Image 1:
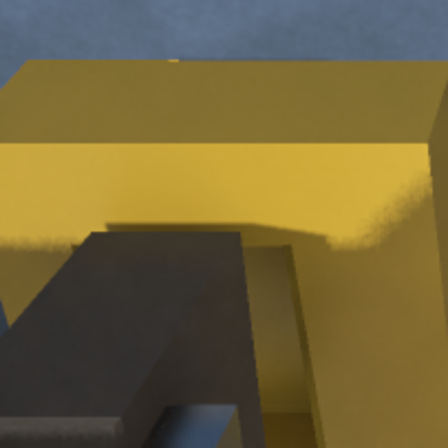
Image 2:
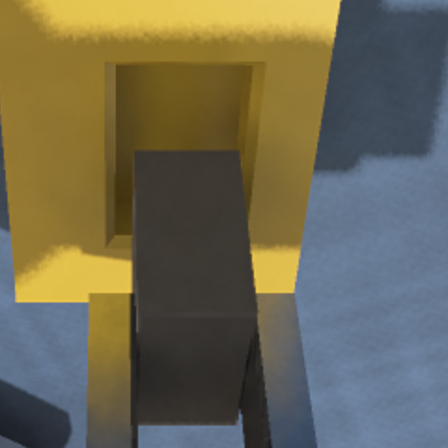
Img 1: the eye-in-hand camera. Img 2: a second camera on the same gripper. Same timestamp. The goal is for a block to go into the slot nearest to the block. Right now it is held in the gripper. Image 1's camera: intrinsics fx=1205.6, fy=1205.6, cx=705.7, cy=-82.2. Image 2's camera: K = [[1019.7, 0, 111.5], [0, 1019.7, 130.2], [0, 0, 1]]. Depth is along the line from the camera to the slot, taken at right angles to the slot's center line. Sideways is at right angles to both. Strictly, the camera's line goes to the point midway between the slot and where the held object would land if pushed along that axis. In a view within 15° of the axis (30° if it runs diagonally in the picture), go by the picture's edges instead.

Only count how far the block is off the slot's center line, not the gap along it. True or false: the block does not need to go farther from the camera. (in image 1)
False
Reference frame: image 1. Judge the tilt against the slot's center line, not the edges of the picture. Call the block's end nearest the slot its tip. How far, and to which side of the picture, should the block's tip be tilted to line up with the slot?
3.9° to the left
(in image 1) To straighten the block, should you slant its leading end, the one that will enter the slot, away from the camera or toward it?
toward
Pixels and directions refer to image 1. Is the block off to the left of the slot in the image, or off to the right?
It's off to the left.
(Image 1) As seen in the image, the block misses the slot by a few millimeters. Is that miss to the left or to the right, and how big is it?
To the left, 2.8 mm
